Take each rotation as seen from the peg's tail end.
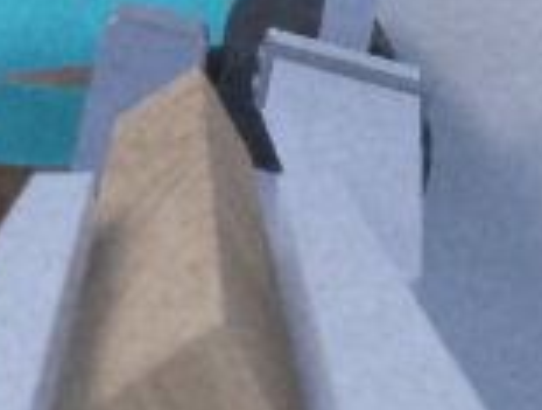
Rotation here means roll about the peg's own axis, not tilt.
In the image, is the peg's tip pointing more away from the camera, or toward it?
away
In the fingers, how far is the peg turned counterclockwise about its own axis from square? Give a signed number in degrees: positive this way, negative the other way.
+31
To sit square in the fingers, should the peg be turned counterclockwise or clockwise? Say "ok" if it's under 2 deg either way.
clockwise
